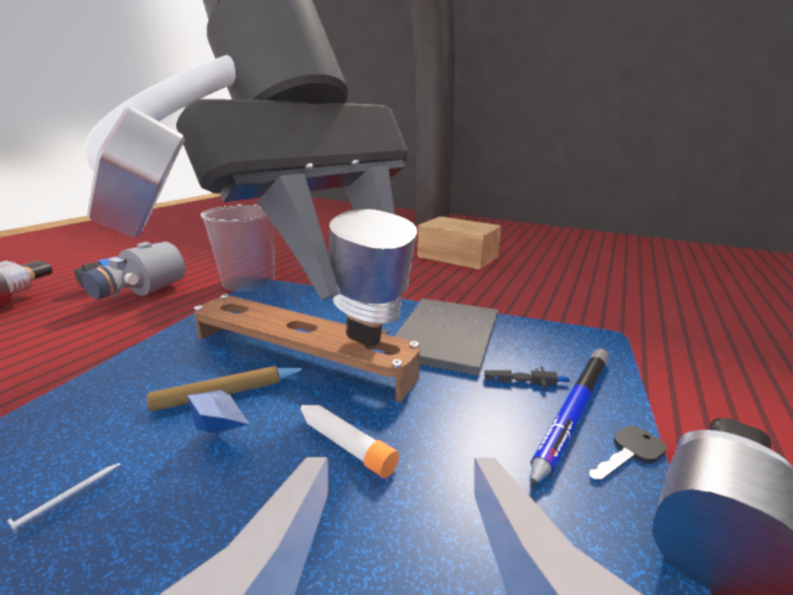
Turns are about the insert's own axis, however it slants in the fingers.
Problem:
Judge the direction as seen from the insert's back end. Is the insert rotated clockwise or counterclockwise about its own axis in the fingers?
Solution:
counterclockwise
